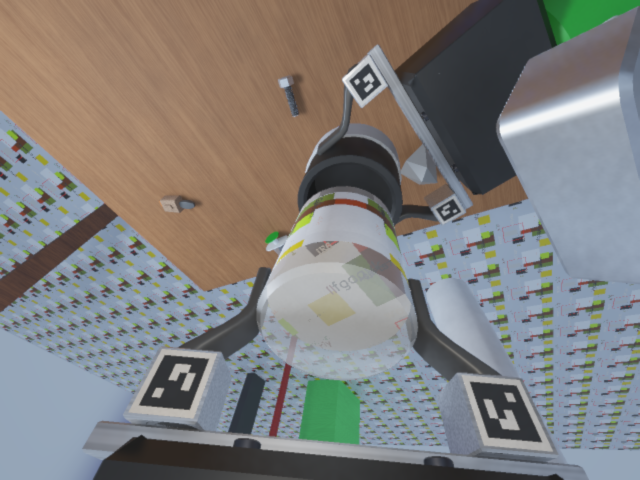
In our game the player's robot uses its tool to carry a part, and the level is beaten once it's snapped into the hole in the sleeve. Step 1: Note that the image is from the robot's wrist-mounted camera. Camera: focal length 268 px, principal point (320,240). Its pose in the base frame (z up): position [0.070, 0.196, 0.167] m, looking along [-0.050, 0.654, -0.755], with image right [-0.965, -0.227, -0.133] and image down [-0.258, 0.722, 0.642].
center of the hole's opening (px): (348,206)
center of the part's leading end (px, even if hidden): (344,231)
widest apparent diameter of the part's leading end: 88 px
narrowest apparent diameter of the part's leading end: 78 px
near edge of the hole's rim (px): (354,166)
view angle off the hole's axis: 32°
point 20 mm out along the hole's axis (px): (345,225)
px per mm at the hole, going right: 1.6
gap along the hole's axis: 29 mm
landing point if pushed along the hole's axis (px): (348,202)
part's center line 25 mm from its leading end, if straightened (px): (339,263)
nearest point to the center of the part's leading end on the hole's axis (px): (344,235)

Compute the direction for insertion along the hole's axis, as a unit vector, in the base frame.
[-0.03, 0.02, -1.00]

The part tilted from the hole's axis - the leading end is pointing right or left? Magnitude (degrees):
1° left

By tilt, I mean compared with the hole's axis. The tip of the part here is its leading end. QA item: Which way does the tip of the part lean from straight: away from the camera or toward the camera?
The tip leans 9° away from the camera.

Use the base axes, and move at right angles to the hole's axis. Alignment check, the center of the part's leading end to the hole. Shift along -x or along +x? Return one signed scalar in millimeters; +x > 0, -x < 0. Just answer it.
-1

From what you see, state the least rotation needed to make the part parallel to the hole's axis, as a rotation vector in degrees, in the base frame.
[-9, 0, 0]

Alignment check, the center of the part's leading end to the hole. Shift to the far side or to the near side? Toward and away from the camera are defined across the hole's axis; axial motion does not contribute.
far side

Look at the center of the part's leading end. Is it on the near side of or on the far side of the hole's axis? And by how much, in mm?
3 mm to the near side
